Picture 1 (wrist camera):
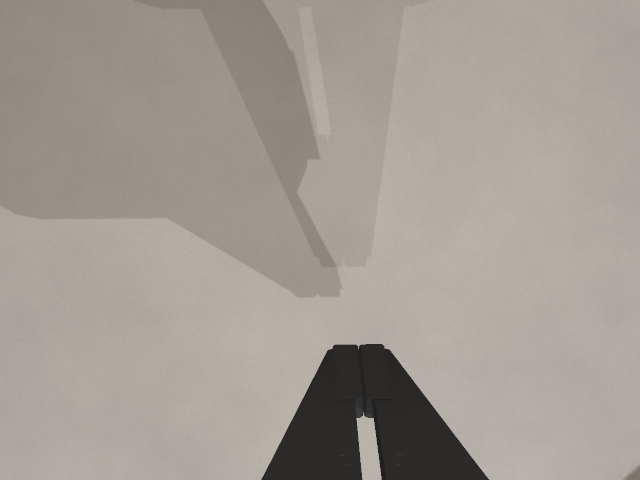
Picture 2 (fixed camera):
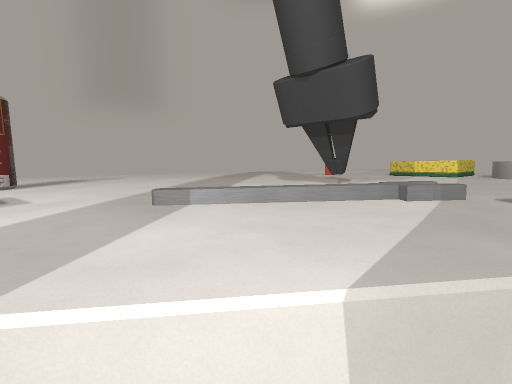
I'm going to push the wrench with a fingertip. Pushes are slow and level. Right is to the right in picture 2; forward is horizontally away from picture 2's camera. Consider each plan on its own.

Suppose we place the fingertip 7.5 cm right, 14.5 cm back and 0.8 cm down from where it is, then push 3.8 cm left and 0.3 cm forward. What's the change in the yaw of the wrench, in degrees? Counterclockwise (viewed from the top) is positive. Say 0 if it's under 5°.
0

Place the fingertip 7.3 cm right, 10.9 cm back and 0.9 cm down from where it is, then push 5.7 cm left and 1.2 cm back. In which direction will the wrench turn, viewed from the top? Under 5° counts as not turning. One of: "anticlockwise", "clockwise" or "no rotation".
no rotation

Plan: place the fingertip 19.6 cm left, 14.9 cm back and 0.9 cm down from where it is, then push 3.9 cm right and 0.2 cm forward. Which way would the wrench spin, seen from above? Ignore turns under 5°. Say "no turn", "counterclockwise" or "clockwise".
no turn

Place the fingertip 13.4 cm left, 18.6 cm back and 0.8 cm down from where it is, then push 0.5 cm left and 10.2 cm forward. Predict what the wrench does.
It slides, and turns clockwise by about 30° (seen from above).

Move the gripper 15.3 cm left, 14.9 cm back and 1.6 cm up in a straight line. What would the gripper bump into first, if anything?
Nothing

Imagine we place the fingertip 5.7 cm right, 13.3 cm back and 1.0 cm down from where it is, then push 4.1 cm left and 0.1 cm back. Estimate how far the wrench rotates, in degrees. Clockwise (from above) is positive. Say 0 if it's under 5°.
0
